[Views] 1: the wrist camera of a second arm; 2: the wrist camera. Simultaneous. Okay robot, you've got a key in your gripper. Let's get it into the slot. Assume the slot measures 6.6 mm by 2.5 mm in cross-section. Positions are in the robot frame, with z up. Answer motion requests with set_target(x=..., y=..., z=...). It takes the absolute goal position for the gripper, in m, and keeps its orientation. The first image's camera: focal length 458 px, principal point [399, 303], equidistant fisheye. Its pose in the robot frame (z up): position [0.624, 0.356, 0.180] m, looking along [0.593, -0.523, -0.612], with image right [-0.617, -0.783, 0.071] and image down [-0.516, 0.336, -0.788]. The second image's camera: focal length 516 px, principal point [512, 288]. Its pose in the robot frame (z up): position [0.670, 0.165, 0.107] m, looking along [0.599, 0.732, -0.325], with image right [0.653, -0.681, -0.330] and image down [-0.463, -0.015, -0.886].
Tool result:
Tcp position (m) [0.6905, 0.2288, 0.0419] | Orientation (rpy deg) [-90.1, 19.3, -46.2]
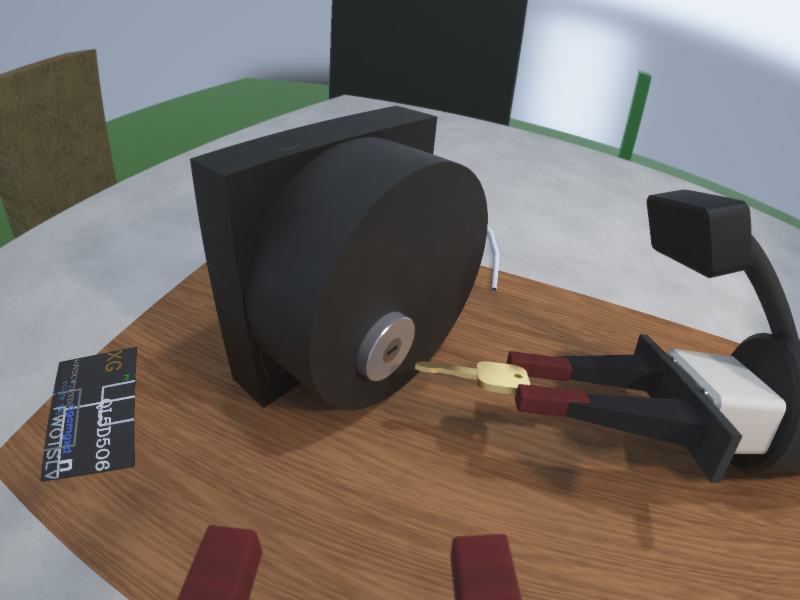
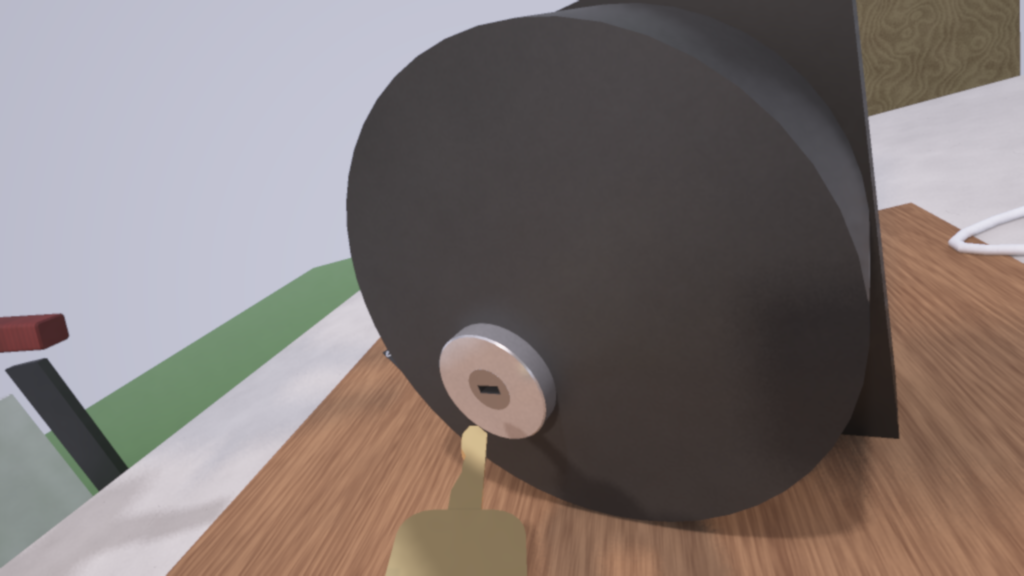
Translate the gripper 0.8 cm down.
set_target(x=0.6905, y=0.2288, z=0.0339)
